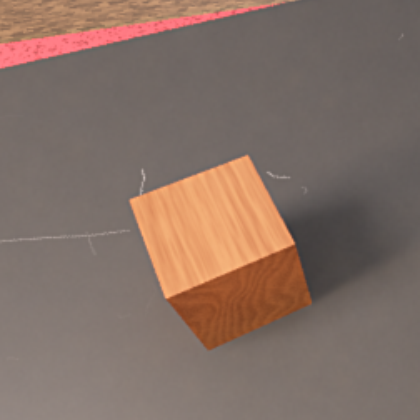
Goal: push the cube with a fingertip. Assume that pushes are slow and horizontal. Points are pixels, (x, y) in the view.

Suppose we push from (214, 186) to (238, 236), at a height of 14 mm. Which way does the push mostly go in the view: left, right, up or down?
down

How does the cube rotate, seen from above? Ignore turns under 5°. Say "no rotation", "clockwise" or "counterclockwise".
clockwise
